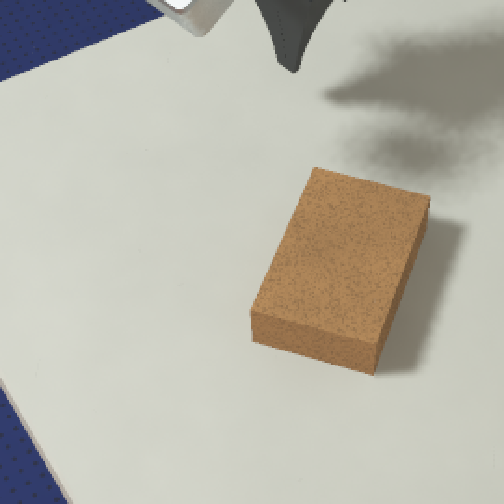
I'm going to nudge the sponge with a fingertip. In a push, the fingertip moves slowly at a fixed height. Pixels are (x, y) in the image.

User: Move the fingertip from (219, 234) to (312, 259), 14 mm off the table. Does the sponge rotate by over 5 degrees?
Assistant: No
